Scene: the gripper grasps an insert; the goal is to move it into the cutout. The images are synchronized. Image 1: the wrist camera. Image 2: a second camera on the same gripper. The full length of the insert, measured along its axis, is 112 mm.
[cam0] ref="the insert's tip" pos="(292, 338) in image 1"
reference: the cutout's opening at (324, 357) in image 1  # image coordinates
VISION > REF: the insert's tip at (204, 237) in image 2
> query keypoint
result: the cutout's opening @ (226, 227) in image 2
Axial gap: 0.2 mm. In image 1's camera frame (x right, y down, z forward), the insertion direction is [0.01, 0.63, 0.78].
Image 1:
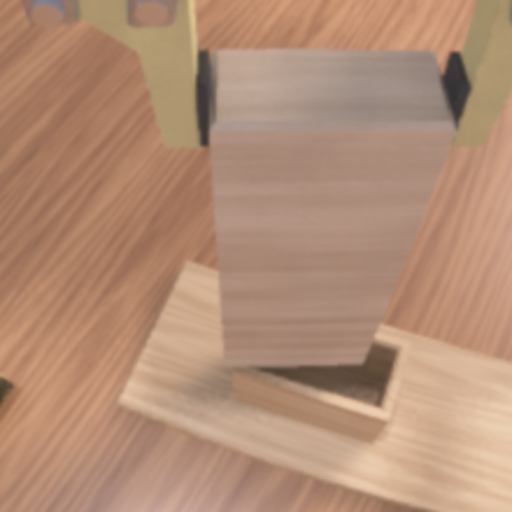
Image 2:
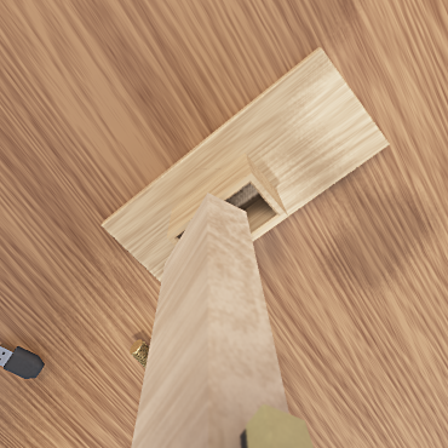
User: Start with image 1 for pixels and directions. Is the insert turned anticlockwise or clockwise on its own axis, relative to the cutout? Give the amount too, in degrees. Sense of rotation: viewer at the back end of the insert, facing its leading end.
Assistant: anticlockwise, 21°
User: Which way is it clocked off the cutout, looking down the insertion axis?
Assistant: Counterclockwise
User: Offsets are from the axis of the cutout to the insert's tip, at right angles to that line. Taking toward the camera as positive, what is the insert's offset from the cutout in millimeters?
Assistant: -3.8 mm
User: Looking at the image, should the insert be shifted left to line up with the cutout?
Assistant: No
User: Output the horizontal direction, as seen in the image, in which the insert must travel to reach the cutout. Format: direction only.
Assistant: right
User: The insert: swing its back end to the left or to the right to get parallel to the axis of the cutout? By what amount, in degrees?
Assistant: 0°
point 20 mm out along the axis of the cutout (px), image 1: (331, 331)
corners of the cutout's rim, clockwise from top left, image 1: (270, 307), (398, 348), (381, 407), (247, 363)
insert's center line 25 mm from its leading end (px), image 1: (298, 303)
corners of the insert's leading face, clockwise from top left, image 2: (208, 194), (242, 211), (200, 276), (168, 261)
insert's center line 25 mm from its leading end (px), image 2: (203, 270)
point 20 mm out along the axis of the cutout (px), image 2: (229, 251)
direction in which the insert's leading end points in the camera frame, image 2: [0.00, -0.32, 0.95]
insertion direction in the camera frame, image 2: [0.00, -0.32, 0.95]
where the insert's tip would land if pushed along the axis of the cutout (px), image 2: (204, 237)
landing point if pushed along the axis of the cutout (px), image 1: (292, 338)
